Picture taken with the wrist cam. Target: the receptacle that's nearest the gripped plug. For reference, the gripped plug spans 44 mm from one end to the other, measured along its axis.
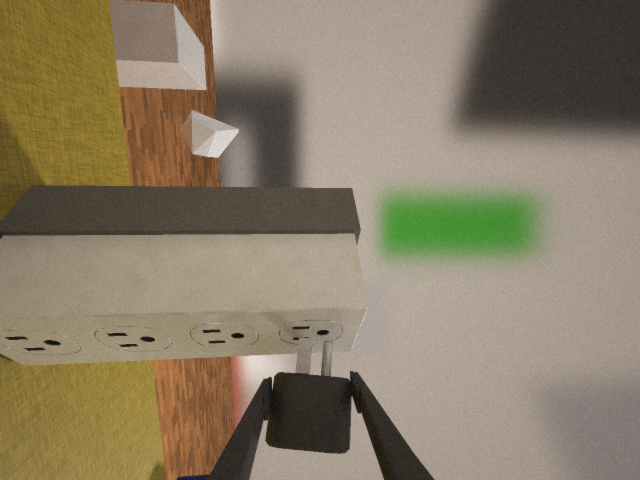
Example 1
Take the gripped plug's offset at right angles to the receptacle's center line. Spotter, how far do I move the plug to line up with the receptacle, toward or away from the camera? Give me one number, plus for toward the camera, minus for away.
+3 mm

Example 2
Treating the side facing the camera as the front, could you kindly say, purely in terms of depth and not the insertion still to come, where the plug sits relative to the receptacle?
Behind it

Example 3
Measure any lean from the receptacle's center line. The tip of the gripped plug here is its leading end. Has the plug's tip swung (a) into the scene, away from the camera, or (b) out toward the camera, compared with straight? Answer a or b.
b

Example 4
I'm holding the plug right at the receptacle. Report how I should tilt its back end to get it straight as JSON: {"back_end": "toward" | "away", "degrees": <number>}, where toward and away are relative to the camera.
{"back_end": "toward", "degrees": 13}

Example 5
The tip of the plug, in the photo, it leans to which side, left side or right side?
right

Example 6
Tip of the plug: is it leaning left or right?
Right.

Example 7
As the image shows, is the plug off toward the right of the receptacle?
Yes
